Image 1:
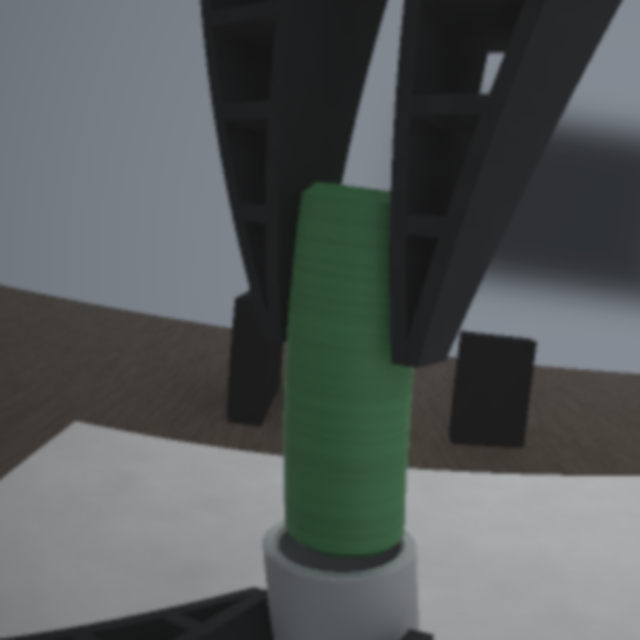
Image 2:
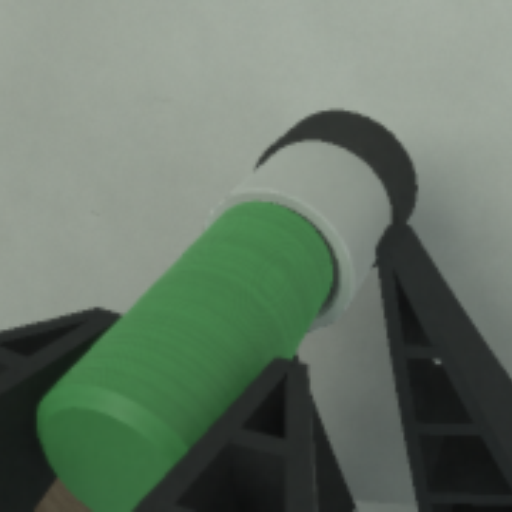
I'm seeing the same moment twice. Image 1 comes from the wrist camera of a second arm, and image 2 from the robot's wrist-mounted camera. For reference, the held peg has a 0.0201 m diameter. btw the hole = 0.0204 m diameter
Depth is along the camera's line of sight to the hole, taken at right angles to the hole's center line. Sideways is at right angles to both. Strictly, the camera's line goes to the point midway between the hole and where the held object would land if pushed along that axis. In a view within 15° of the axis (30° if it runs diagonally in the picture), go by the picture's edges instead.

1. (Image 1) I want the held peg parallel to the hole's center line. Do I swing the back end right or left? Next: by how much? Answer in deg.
left, 2.1°

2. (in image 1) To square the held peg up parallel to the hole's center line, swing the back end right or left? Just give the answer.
left

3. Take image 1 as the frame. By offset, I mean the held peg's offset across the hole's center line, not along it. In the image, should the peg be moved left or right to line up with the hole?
Left

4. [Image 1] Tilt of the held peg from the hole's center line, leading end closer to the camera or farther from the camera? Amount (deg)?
farther, 1.4°
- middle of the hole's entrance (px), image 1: (339, 540)
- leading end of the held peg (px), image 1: (344, 534)
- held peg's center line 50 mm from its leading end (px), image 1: (363, 223)
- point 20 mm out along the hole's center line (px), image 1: (335, 422)
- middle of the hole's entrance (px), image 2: (275, 264)
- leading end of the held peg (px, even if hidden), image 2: (273, 256)
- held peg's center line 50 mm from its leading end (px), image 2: (132, 446)
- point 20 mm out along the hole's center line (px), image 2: (223, 326)
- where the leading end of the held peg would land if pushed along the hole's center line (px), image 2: (274, 254)
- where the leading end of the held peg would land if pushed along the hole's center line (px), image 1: (345, 537)
